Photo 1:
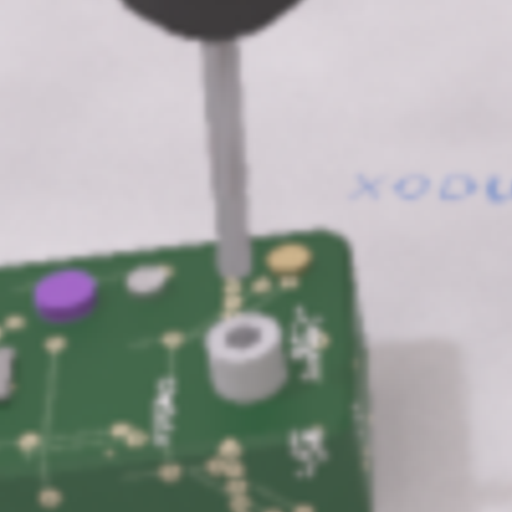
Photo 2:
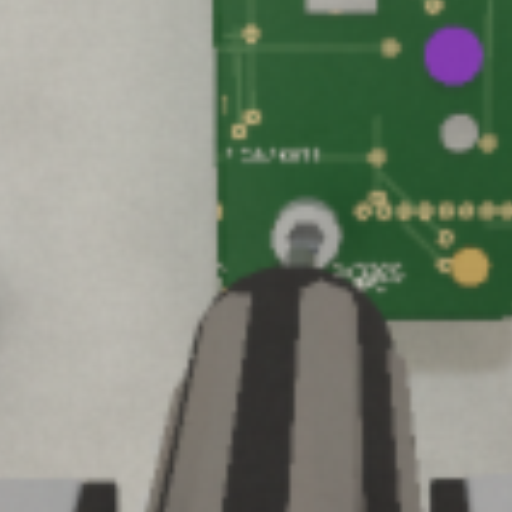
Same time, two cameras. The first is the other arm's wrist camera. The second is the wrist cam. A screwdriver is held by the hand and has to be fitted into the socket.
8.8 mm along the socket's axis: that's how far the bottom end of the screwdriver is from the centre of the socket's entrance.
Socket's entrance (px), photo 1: (242, 337)
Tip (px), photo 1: (235, 270)
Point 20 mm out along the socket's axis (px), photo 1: (212, 174)
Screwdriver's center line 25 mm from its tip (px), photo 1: (220, 55)
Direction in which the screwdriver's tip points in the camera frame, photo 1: [-0.04, 0.83, 0.55]
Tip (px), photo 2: (299, 259)
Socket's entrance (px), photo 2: (306, 238)
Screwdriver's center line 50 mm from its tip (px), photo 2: (288, 429)
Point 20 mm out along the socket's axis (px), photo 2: (303, 275)
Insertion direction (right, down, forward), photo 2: [0.01, -0.22, 0.98]
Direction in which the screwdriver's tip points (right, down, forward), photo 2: [0.01, -0.31, 0.95]
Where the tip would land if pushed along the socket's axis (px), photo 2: (301, 243)
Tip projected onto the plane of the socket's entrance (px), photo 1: (248, 340)
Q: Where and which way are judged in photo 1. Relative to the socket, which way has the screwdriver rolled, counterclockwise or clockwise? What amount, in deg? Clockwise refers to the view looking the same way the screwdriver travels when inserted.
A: Can't tell exactly from this view: somewhere between 20° clockwise and 14° counterclockwise. I'd look again from closer, or from another side.
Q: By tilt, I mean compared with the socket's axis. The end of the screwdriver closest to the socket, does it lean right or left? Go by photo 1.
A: It leans left.
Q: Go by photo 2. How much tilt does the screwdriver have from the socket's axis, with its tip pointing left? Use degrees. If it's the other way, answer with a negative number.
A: 0
